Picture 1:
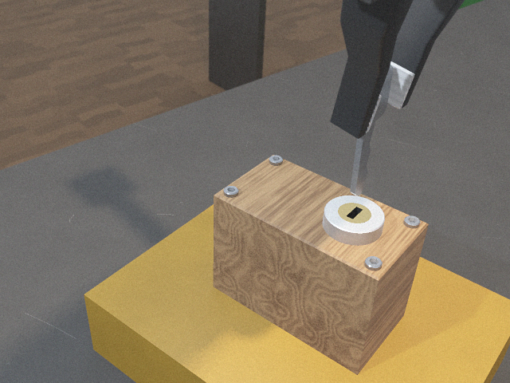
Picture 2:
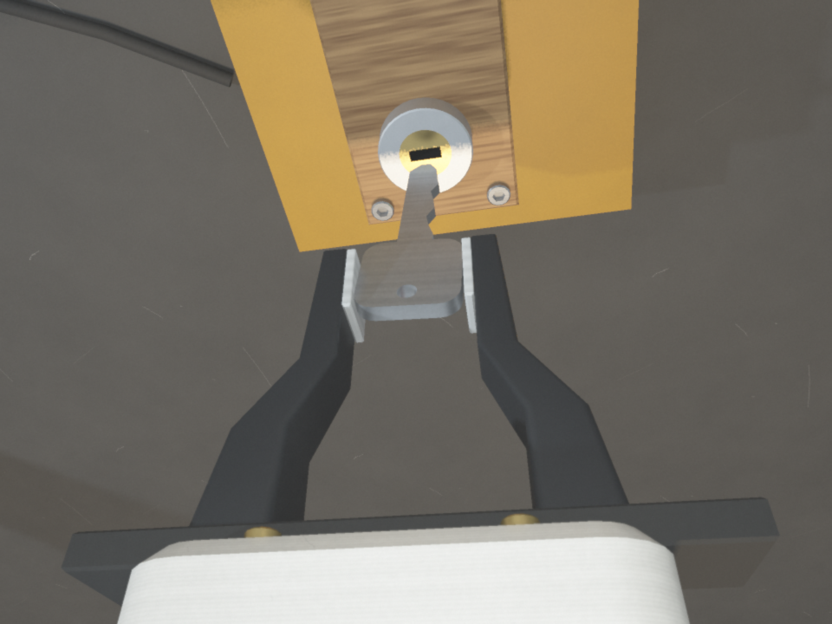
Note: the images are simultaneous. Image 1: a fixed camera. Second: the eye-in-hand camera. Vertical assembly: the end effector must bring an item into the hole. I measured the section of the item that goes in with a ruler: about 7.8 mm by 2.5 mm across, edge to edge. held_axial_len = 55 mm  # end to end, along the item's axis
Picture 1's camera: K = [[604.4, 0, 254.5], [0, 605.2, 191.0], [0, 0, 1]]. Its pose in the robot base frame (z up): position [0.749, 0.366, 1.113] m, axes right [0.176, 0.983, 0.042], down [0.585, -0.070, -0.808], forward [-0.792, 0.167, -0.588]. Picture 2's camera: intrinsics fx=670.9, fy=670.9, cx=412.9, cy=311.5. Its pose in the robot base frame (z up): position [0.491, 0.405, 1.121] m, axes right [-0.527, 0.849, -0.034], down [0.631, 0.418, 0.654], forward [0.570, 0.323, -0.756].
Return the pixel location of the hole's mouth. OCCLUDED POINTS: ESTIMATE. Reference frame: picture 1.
[354, 212]
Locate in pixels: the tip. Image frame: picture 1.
[357, 193]
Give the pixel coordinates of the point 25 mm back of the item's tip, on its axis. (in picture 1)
[364, 142]
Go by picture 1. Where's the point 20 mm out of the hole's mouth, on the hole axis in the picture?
[361, 172]
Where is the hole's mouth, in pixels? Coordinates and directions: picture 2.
[425, 154]
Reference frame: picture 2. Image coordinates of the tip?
[426, 168]
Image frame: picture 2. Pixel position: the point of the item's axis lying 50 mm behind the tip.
[408, 295]
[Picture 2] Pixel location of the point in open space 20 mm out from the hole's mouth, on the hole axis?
[423, 193]
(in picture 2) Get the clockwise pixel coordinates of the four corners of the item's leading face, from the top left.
[421, 164], [430, 163], [432, 172], [422, 173]
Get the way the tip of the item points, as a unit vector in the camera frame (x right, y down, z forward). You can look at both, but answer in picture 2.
[0.09, -0.66, 0.75]
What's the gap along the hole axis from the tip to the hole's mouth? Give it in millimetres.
9 mm
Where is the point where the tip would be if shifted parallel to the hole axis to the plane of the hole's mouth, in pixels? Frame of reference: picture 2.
[427, 151]
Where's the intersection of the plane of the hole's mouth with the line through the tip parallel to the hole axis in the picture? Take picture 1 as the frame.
[353, 211]
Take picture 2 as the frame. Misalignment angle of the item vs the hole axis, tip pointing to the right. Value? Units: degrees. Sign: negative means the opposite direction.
3.0
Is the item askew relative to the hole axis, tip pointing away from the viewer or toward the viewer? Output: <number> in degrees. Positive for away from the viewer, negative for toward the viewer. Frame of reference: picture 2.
-0.6
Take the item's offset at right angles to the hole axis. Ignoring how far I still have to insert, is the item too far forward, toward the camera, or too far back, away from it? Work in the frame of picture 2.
It's too far forward.
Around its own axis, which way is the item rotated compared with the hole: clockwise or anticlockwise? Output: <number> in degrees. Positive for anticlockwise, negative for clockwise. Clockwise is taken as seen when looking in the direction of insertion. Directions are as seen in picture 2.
-1.9
